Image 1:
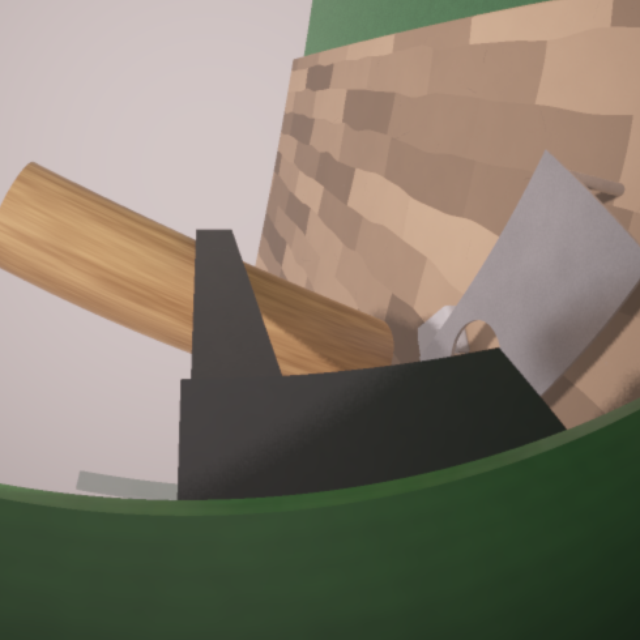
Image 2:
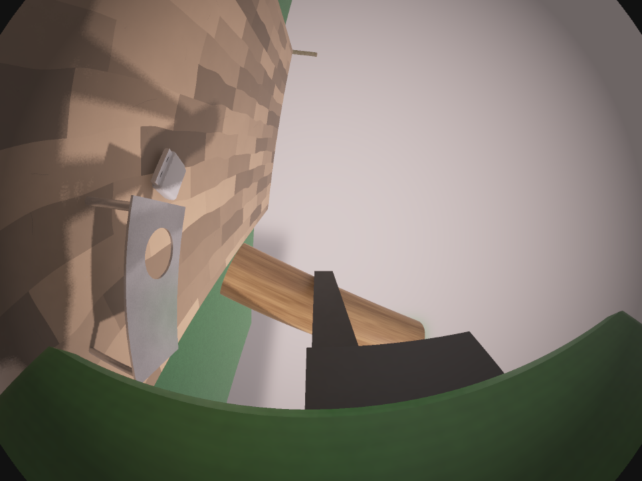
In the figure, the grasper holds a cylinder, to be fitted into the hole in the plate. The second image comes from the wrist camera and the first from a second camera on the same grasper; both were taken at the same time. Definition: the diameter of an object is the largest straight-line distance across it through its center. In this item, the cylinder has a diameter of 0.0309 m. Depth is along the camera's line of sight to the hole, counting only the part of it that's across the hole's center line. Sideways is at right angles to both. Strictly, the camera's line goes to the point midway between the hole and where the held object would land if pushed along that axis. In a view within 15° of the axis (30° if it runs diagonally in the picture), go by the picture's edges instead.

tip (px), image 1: (361, 361)
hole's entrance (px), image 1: (473, 360)
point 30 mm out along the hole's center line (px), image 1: (407, 362)
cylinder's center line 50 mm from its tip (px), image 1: (230, 312)
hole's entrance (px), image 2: (160, 253)
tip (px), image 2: (232, 268)
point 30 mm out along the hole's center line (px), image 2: (202, 262)
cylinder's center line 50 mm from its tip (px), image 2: (315, 306)
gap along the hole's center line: 48 mm
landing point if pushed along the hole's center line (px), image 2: (160, 253)
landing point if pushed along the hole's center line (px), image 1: (473, 360)
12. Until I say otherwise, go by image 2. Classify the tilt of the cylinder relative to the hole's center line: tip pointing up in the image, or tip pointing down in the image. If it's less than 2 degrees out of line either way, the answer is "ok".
up
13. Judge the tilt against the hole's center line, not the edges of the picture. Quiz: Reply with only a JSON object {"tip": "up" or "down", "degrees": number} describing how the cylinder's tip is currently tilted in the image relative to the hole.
{"tip": "up", "degrees": 16}
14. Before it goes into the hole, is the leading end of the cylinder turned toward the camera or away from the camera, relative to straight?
toward
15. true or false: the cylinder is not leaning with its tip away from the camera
true
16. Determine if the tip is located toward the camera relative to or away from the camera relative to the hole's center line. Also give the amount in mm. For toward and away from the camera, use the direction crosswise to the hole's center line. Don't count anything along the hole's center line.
0 mm
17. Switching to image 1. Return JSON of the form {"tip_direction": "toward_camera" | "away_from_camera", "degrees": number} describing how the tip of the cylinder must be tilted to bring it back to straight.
{"tip_direction": "toward_camera", "degrees": 11}
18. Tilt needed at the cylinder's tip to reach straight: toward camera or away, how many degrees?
Toward, 11°
